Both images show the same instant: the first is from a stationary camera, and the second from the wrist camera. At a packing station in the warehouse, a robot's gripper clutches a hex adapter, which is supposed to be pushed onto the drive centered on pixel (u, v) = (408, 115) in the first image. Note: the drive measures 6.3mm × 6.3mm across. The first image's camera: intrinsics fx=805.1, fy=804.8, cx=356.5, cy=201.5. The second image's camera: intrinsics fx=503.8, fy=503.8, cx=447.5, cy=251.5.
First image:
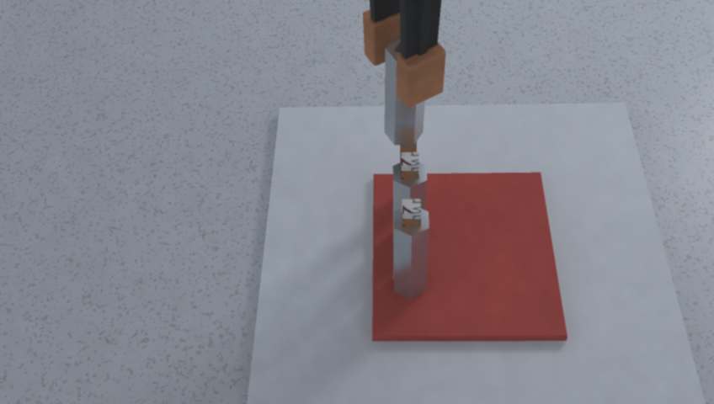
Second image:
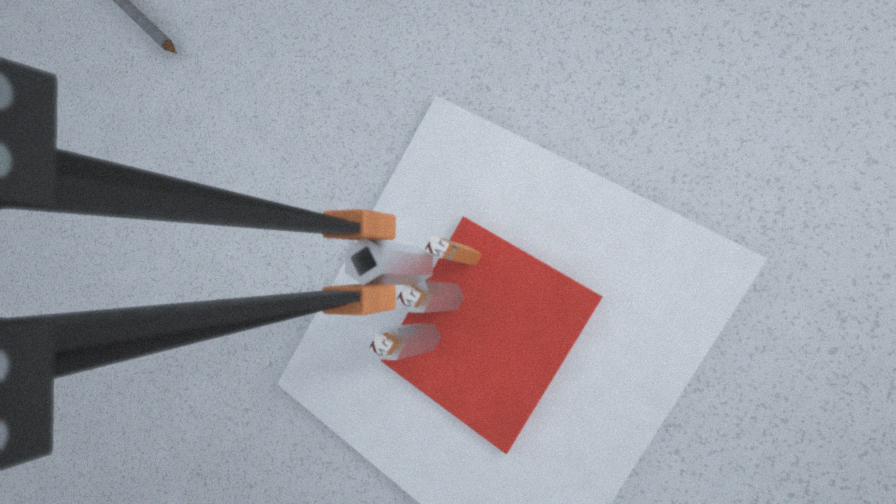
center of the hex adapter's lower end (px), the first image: (403, 132)
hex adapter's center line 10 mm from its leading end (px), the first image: (404, 114)
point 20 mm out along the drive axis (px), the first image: (409, 76)
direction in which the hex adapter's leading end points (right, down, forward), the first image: [0.02, 0.60, 0.80]
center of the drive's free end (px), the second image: (435, 246)
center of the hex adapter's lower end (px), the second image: (417, 265)
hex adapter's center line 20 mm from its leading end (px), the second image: (394, 263)
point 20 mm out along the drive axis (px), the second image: (414, 240)
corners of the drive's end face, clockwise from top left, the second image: (433, 234), (446, 242), (438, 257), (424, 249)
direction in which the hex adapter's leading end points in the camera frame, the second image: [0.33, 0.06, 0.94]
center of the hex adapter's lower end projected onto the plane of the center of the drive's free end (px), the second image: (418, 265)
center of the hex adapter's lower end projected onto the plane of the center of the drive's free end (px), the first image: (403, 134)
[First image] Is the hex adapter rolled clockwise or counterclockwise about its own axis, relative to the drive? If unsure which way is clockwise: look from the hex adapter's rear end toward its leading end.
clockwise
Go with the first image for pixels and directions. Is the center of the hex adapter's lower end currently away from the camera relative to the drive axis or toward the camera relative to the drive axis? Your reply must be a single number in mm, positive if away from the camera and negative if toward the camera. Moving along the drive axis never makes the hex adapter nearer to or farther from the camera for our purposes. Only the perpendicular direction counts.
-9.7
